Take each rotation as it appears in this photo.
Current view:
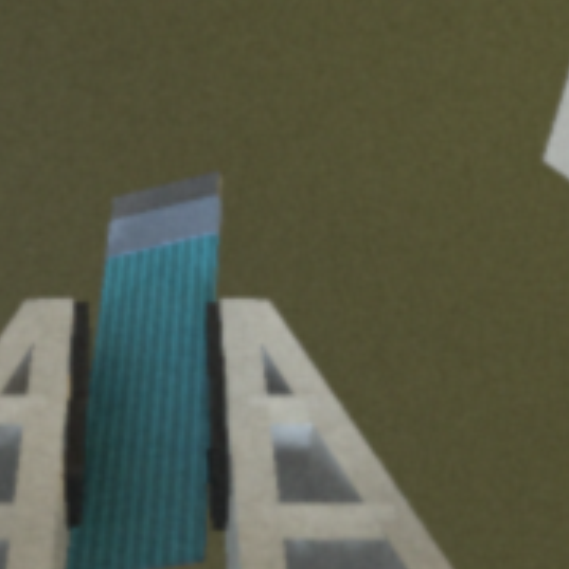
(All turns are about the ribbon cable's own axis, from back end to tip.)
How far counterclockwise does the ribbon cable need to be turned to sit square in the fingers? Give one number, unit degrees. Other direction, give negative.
-20
